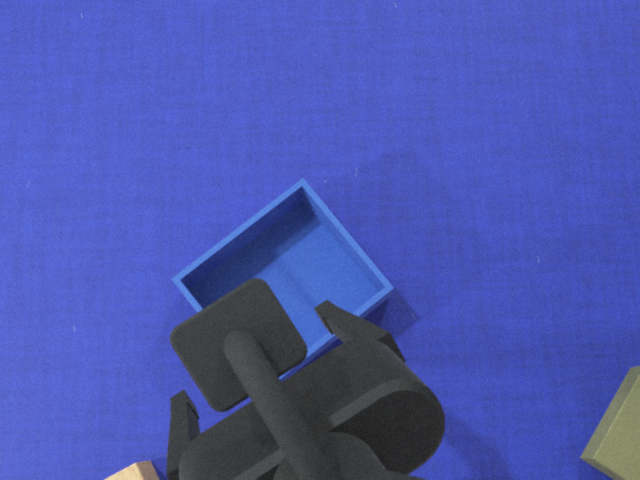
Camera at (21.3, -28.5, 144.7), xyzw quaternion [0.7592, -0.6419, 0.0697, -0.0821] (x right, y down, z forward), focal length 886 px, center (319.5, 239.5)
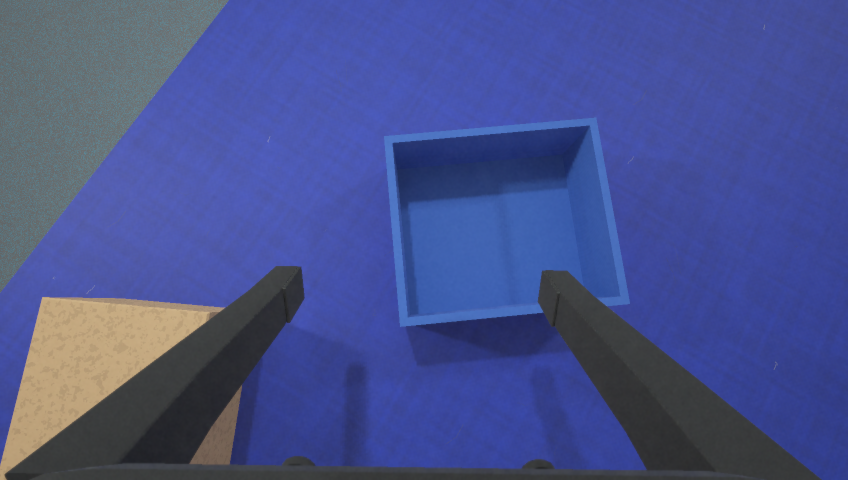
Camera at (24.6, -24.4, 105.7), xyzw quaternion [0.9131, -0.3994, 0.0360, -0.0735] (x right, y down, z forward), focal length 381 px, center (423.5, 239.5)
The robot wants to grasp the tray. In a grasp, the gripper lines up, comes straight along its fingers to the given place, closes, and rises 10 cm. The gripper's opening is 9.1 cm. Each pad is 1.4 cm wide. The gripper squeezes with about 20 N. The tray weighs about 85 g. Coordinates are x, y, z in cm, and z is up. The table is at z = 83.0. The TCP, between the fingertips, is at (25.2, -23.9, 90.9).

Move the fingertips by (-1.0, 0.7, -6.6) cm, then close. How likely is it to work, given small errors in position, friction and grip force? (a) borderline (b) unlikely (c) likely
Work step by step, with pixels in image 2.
Open fingertips: (317, 292) and (482, 295)
Their height above the table: 1.4 cm
Way in: a finger hits the tray at (492, 317).
Answer: b
